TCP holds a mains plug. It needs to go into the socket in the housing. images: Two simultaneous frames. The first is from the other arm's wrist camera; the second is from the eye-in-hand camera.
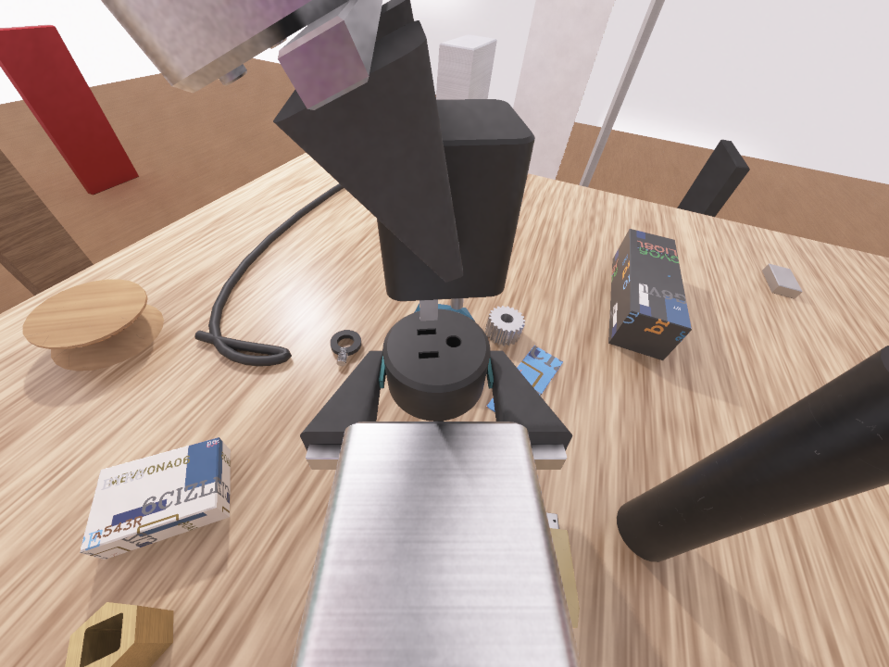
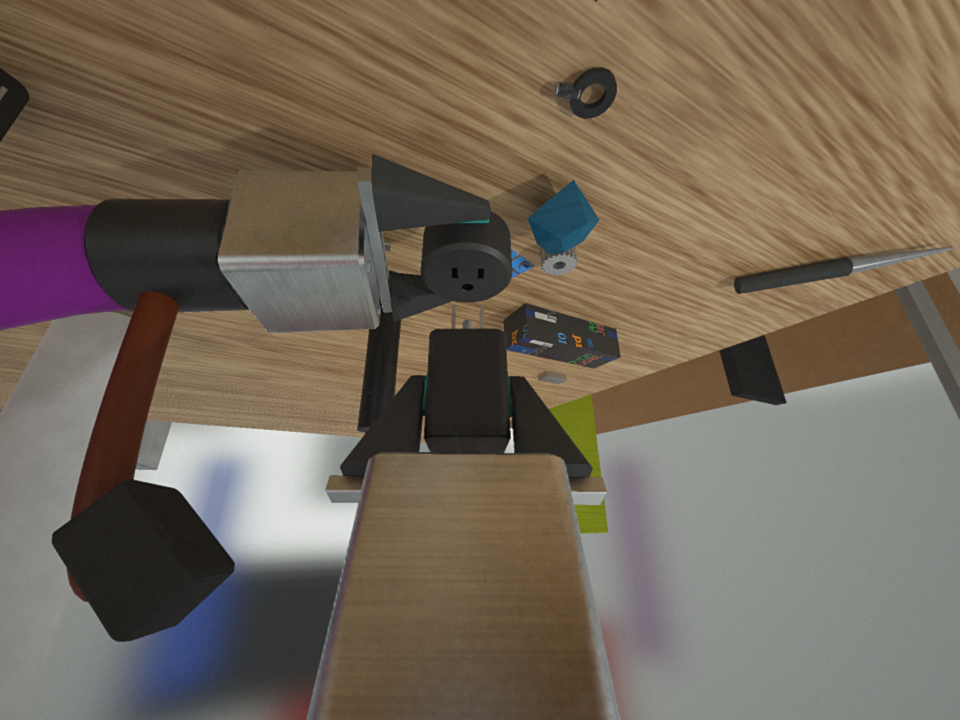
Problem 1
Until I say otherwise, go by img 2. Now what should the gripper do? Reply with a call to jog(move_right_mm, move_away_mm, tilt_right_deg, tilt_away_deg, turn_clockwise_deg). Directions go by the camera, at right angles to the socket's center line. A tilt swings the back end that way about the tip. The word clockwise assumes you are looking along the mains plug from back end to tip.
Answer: jog(-0.2, -0.2, 0, 0, 0)
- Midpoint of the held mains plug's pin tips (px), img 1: (441, 307)
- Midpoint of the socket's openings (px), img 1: (439, 342)
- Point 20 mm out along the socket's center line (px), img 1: (440, 307)
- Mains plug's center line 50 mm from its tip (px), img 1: (444, 171)
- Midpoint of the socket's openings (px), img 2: (467, 280)
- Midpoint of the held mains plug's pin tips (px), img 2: (467, 315)
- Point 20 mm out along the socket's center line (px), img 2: (467, 314)
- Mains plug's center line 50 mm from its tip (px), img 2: (467, 417)
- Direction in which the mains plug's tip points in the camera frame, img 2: [0.00, -0.90, 0.44]
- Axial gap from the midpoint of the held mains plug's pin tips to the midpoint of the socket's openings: 20.3 mm
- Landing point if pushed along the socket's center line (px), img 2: (467, 280)
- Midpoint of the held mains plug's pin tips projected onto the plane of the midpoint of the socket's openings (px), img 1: (440, 341)
